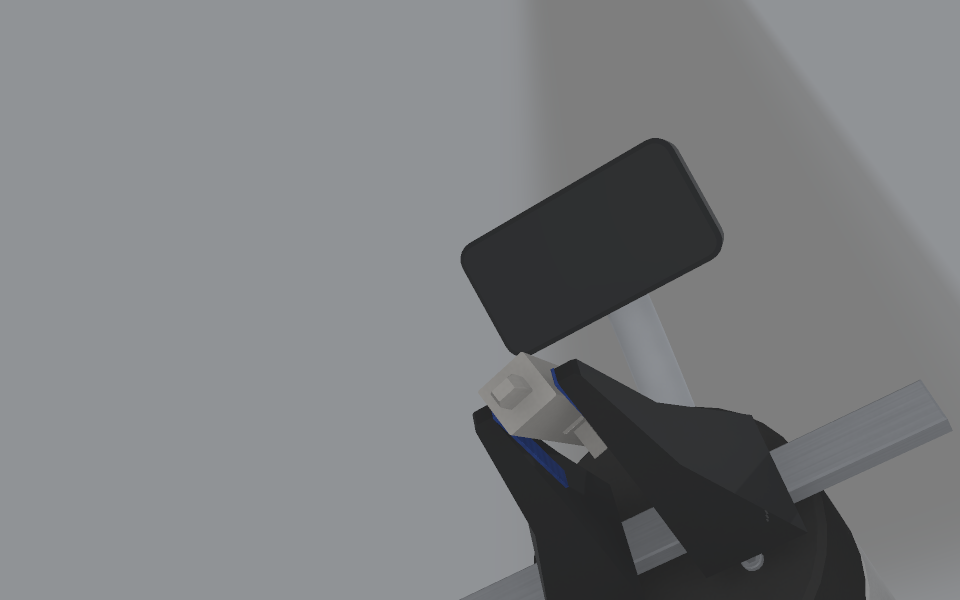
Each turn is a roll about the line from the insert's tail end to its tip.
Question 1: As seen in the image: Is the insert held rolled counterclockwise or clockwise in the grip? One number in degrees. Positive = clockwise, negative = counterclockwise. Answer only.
-14
